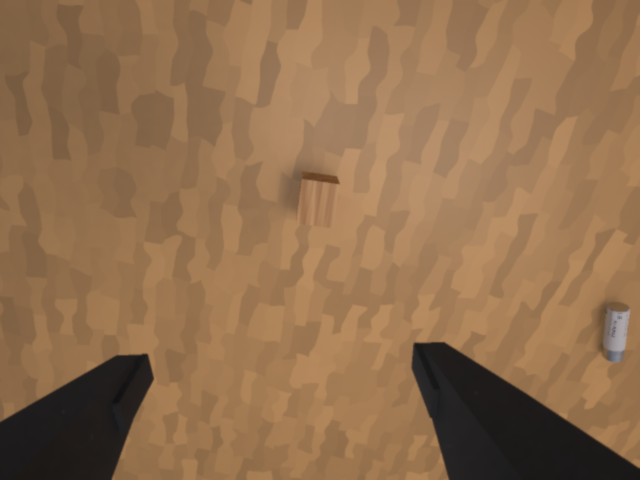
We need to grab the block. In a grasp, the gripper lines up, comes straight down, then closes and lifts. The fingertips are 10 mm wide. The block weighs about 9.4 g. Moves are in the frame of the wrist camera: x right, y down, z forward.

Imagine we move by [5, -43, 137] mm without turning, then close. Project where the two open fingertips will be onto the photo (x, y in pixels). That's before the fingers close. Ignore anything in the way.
[251, 232] and [370, 228]

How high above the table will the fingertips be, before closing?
13 mm

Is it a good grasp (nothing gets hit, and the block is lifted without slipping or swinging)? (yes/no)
no
